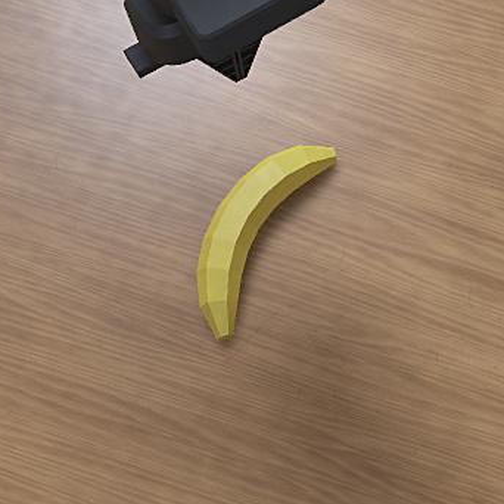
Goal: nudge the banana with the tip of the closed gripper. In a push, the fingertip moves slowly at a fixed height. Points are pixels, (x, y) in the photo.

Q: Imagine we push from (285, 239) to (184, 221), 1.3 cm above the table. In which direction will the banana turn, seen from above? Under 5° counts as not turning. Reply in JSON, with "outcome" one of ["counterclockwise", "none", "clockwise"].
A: {"outcome": "clockwise"}
